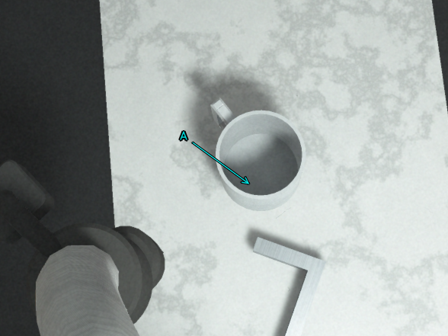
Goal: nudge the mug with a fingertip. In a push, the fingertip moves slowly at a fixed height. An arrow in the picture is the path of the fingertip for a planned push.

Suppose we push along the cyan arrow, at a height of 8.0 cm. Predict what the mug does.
It slides, and turns counterclockwise by about 40° (seen from above).
